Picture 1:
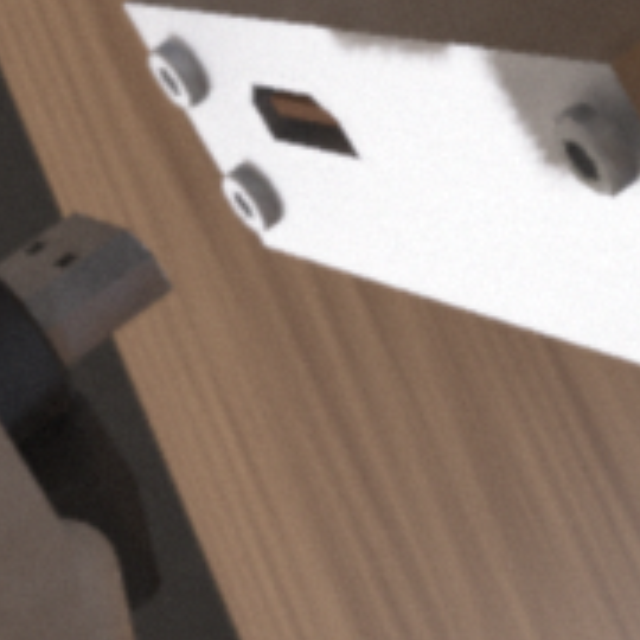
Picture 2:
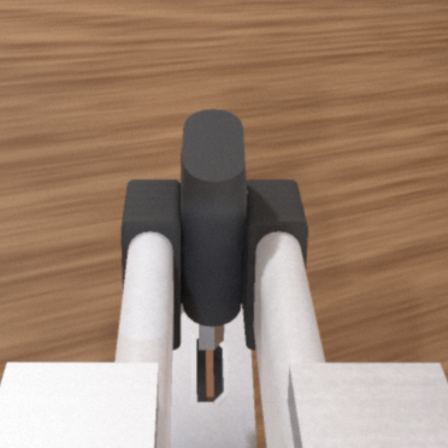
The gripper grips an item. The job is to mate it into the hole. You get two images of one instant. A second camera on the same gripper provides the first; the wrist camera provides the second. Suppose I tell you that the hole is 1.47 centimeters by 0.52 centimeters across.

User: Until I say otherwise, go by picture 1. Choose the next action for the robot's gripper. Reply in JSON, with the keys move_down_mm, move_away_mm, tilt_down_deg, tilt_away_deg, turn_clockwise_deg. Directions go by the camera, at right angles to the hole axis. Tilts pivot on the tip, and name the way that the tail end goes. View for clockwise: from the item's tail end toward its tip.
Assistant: {"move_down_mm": 0.0, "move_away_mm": 0.0, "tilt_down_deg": 0, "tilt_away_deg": 0, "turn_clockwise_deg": 0}
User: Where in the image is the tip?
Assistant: [119, 245]
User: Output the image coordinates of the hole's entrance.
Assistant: [299, 118]
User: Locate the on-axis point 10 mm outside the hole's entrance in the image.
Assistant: [181, 201]
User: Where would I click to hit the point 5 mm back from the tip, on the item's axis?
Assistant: [58, 288]
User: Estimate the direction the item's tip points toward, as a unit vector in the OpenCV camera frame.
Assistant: [0.81, -0.54, 0.22]
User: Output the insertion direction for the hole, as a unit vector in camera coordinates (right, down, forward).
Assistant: [0.81, -0.54, 0.22]
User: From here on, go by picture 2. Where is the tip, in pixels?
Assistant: [210, 319]
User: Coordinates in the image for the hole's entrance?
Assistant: [209, 369]
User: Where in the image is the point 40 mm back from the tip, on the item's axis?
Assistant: [213, 154]
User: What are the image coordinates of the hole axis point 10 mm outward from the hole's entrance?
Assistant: [210, 337]
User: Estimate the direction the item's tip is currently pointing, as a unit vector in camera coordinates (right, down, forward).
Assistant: [0.00, 0.75, 0.67]
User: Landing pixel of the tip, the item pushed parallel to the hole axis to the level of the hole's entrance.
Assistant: [209, 369]
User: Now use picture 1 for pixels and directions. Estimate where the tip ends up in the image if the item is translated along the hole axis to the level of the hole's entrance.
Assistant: [299, 119]
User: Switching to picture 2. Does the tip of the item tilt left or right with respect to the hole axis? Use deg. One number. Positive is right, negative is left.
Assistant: 0
